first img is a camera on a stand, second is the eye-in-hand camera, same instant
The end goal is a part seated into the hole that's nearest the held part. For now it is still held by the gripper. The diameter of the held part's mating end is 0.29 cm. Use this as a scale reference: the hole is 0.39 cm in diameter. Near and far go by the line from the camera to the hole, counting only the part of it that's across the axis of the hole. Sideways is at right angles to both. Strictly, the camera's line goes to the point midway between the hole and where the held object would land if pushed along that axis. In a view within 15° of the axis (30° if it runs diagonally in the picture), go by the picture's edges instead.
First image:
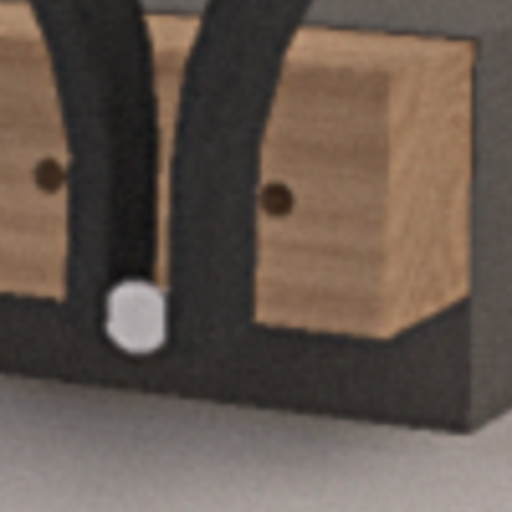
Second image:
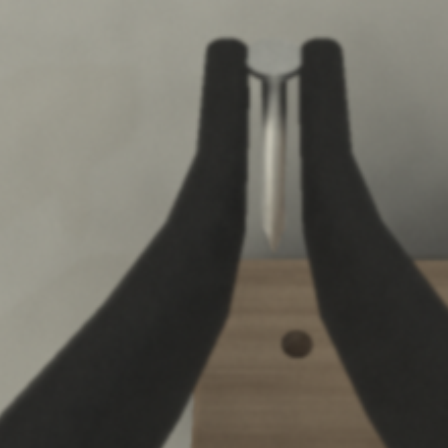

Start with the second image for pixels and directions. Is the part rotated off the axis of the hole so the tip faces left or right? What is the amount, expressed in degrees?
Right, 1°
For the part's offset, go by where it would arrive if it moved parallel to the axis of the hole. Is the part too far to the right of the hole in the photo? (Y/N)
N
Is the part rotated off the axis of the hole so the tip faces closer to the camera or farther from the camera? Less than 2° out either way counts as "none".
none
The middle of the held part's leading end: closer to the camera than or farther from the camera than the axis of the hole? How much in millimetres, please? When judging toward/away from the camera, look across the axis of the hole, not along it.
Farther, 3.9 mm
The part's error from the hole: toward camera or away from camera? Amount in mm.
Away from camera, 3.9 mm.
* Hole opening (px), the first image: [276, 199]
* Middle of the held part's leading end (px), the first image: [258, 260]
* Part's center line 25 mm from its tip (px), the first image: [152, 310]
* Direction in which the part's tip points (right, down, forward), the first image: [0.40, -0.06, 0.91]
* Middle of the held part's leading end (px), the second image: [274, 250]
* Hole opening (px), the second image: [297, 344]
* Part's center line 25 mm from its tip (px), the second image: [274, 80]
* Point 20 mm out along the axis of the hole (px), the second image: [302, 216]
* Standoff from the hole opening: 10.5 mm
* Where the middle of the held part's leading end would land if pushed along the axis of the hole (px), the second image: [272, 315]
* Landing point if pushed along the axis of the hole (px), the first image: [301, 241]
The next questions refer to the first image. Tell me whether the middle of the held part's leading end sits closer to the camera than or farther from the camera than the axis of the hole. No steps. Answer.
Closer
